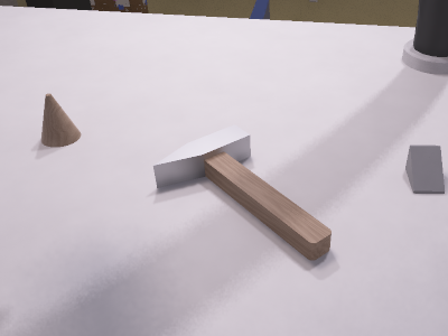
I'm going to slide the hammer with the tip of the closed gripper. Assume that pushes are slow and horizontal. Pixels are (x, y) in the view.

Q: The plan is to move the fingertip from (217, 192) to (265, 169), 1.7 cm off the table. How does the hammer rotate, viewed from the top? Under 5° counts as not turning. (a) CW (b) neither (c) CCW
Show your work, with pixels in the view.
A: In the view, it goes mostly right.
The center of mass is at (214, 158).
The push's line passes below the center of mass.
Pushing right, below the center of mass, turns it counterclockwise.
Answer: c
